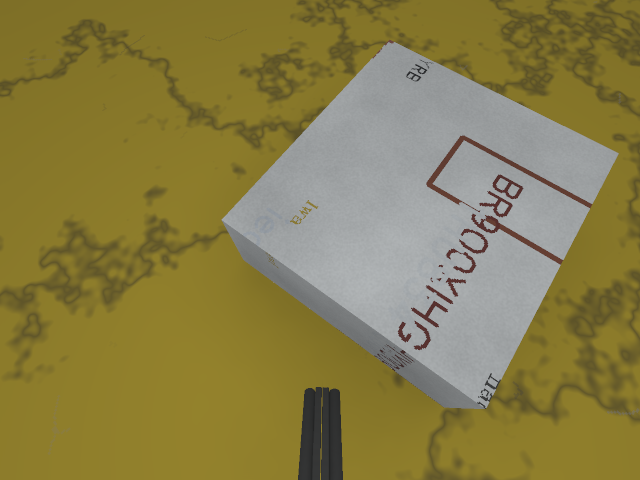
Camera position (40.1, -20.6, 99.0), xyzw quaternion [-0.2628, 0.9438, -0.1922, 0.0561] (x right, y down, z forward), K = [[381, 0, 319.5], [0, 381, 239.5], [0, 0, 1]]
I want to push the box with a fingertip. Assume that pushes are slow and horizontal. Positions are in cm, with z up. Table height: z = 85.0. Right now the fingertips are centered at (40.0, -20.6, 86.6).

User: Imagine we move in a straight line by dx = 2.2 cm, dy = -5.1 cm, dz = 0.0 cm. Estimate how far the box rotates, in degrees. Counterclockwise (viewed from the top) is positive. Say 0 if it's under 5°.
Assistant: -17
